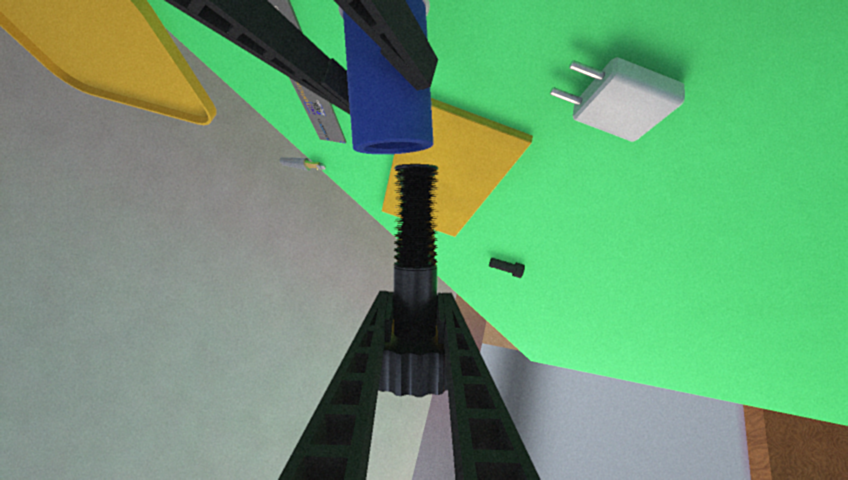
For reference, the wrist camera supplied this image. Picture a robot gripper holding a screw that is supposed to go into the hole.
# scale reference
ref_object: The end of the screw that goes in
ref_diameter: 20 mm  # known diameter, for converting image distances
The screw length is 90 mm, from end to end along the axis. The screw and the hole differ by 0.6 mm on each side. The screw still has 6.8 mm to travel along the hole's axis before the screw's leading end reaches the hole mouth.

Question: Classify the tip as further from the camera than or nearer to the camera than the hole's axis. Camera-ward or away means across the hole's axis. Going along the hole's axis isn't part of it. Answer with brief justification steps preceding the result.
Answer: Tip at (416, 166), hole at (393, 147)
Gap along the axis ≈ 6.8 mm
Pushed straight in, it lands at (415, 150)
Its miss has a component of 3.8 px further from the camera
Scale that way ≈ 0.42 px/mm
Offset = 3.8 / 0.42 = 9.0 mm
Answer: Further
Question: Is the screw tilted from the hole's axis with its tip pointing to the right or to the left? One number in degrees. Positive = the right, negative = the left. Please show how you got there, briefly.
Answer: Tip at (416, 166)
50 mm back along its center line: (415, 280)
If it were straight, that would be at (423, 280)
The difference has a component of 7.8 px to the left
At about 2.26 px/mm, that's 7.8 / 2.26 = 3.5 mm
Its back end leans asin(3.5 / 50) = 4° that way, so its tip points to the right
Answer: 4
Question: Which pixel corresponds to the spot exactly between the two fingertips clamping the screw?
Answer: (415, 302)
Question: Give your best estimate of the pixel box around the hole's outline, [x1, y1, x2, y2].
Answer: [367, 142, 419, 152]
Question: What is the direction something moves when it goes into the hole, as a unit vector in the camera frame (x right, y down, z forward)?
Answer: [-0.06, -1.00, -0.07]
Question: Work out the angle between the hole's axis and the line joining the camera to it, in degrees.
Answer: 80°
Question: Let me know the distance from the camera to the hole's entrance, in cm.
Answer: 14.4 cm
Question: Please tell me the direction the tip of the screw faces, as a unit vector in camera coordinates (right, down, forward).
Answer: [0.01, -1.00, -0.07]
